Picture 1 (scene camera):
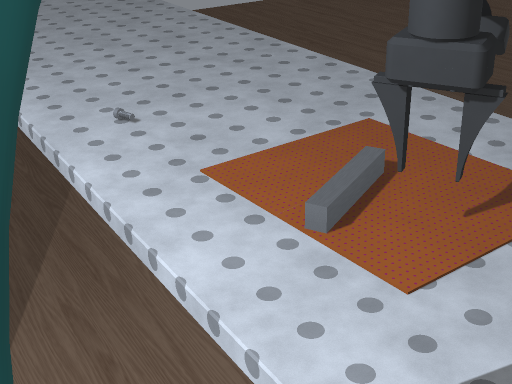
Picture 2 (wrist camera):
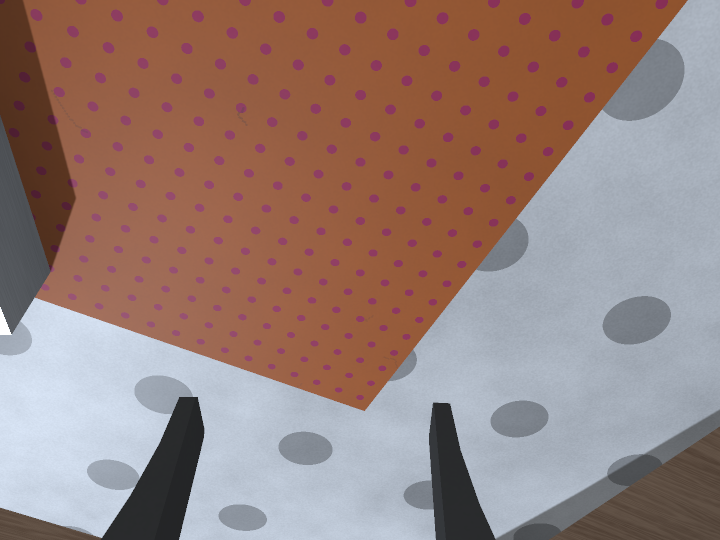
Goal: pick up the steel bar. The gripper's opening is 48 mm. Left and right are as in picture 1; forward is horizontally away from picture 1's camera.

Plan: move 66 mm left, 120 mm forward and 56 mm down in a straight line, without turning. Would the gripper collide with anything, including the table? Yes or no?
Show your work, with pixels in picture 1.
Path of the gripper's tip: (429, 174) to (338, 177)
Height above the table: 71 mm to 15 mm
After 144 mm, a finger hits the steel bar at (365, 168).
Answer: Yes
